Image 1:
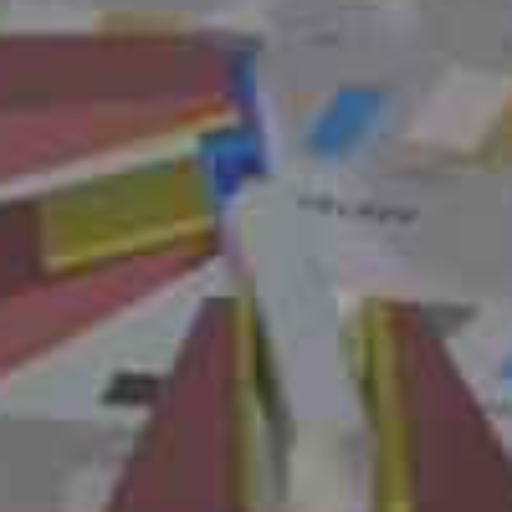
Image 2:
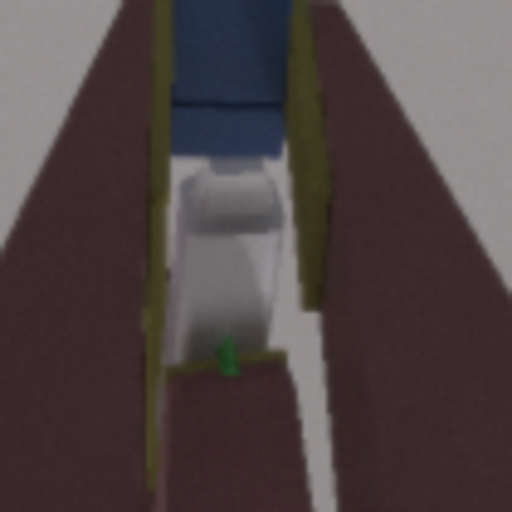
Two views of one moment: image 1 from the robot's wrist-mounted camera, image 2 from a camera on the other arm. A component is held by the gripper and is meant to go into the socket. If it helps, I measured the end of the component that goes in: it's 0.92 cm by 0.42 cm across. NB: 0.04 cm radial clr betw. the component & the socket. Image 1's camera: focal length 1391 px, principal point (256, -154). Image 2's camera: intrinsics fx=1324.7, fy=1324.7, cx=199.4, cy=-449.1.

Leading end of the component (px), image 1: (250, 197)
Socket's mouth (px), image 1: (239, 186)
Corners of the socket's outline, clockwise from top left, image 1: (215, 160), (252, 153), (263, 212), (226, 219)
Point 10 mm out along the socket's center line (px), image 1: (245, 233)
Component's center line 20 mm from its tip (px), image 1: (282, 303)
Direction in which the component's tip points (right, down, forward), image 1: [-0.19, -0.41, 0.89]
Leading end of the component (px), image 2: (236, 165)
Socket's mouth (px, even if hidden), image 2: (224, 136)
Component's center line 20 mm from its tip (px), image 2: (221, 287)
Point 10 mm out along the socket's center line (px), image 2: (221, 206)
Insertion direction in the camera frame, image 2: [0.04, -0.97, -0.23]
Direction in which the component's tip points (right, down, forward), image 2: [0.09, -0.94, -0.32]
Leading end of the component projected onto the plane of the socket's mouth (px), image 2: (238, 129)
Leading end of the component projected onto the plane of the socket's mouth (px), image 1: (247, 174)
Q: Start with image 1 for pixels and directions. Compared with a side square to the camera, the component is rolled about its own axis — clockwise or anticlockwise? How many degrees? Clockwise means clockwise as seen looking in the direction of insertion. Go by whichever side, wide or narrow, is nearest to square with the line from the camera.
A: 14° clockwise
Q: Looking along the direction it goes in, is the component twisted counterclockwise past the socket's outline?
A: No.
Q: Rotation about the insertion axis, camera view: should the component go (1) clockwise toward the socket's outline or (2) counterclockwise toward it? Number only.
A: 2
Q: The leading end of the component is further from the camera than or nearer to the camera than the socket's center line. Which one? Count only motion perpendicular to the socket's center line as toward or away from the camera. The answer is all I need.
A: Nearer
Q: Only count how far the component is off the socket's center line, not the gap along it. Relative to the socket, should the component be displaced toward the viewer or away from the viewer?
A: Away from the viewer
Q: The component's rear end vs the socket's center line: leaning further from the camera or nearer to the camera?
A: Further
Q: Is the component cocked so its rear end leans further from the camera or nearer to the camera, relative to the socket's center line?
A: Further
